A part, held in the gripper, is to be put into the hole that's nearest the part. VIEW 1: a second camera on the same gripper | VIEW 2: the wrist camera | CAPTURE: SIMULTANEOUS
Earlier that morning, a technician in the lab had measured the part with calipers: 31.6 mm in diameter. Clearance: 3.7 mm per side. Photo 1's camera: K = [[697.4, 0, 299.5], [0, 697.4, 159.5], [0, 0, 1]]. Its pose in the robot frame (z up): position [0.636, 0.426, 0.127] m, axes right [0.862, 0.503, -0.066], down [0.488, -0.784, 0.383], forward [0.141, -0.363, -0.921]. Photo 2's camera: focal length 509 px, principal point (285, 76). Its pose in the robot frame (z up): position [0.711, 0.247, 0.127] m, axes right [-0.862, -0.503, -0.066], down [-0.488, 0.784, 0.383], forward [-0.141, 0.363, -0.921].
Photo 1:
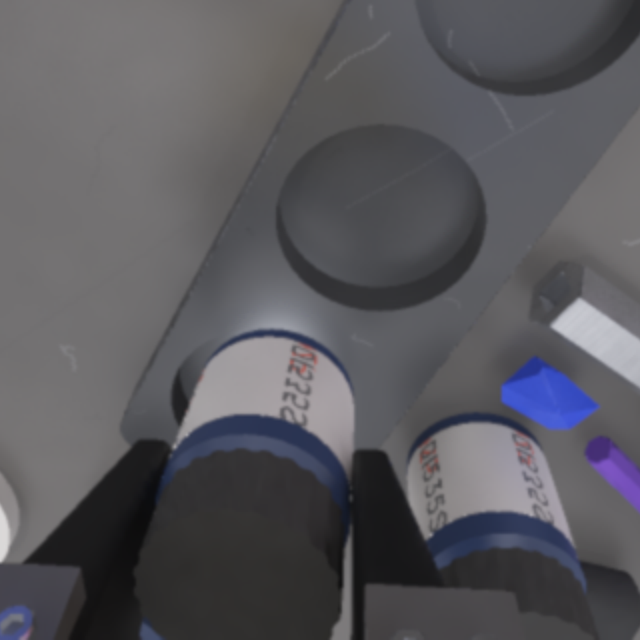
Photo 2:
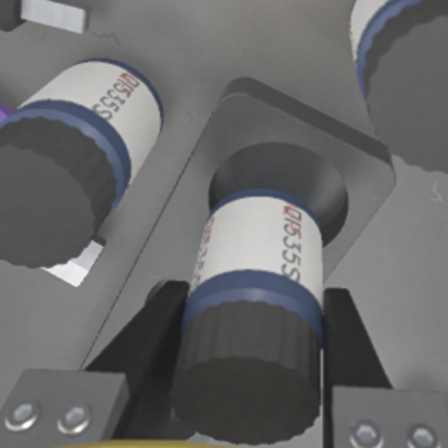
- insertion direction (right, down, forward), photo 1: [0.07, -0.38, 0.92]
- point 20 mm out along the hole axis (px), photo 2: (271, 254)
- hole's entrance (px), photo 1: (261, 406)
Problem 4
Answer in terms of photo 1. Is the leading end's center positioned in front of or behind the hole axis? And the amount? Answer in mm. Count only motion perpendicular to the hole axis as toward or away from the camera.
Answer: 7 mm in front
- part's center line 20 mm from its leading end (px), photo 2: (257, 288)
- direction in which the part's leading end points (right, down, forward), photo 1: [0.09, -0.30, 0.95]
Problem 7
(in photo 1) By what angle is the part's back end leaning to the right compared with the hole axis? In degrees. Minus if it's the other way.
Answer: -2.1
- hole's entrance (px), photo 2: (277, 203)
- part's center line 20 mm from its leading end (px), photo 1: (263, 459)
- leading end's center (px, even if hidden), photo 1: (277, 391)
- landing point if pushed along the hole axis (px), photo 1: (278, 382)
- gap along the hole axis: 3 mm
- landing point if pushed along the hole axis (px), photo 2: (264, 222)
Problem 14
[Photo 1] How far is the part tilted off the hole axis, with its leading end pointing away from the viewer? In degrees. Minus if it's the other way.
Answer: 5.1
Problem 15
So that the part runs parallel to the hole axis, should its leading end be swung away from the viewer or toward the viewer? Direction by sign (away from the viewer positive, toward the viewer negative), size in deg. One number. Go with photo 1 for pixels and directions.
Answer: -5.1
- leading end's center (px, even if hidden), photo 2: (263, 228)
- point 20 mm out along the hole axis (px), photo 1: (248, 482)
